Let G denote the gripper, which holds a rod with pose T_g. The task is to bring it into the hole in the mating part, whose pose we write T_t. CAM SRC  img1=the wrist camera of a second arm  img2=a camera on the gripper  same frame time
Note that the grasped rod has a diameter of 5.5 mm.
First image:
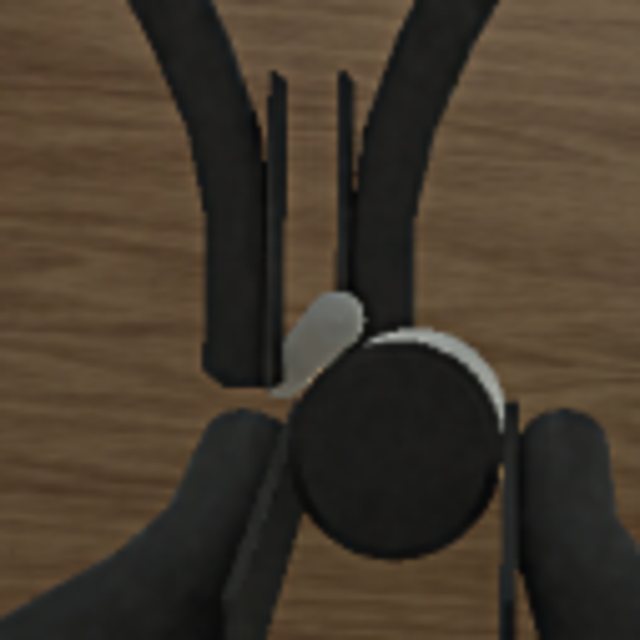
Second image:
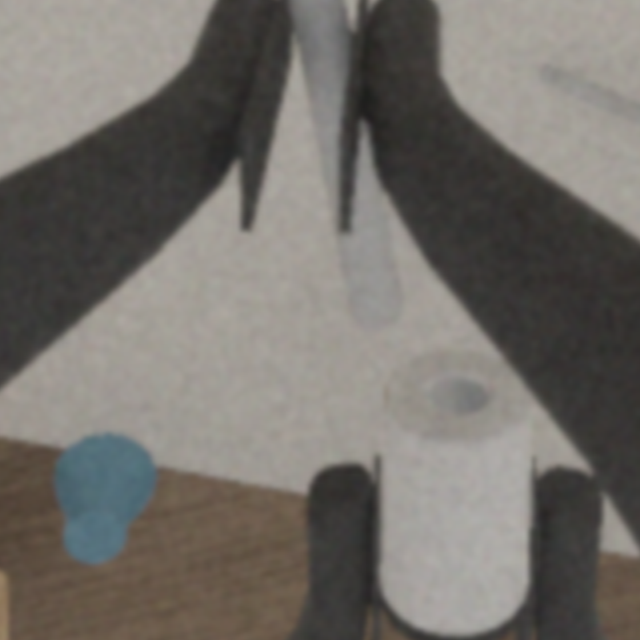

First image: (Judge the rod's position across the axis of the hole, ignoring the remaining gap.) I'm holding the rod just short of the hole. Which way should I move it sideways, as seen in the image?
Right.

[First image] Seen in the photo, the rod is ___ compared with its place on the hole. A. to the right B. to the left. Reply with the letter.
B

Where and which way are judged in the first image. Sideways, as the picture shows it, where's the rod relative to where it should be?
Too far left

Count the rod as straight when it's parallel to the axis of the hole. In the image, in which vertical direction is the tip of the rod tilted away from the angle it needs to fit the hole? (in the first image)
Up

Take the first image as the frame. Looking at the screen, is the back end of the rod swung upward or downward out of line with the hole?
downward

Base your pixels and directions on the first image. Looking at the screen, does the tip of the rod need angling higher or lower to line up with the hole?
Lower

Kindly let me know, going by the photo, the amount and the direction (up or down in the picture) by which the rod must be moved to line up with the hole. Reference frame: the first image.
Down, 9 mm

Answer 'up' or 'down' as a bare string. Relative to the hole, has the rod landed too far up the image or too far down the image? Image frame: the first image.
up

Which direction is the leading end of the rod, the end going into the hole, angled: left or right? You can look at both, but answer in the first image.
right

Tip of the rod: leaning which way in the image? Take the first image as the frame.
Right
